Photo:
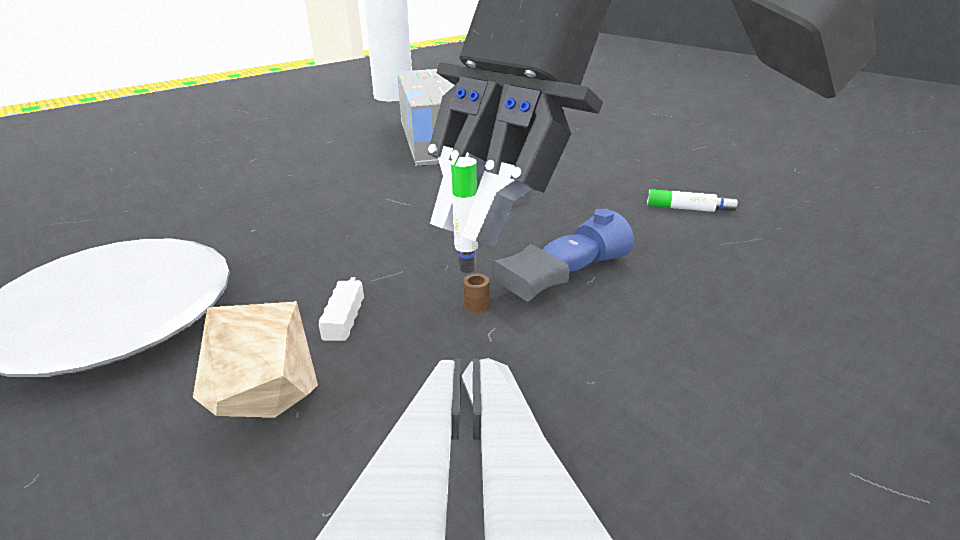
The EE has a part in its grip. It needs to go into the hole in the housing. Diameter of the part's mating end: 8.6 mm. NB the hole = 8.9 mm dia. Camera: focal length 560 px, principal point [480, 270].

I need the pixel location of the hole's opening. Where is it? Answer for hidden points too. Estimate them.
[476, 280]
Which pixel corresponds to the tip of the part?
[467, 268]
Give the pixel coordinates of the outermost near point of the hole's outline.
[476, 285]
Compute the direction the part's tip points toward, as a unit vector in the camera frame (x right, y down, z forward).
[0.02, 0.85, 0.53]
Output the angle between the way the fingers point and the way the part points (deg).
33
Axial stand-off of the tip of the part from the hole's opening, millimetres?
6.0 mm
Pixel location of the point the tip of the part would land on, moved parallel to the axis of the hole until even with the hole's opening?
[467, 278]
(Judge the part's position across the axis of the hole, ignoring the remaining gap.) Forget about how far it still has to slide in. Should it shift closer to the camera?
Yes
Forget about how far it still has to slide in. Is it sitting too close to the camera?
No
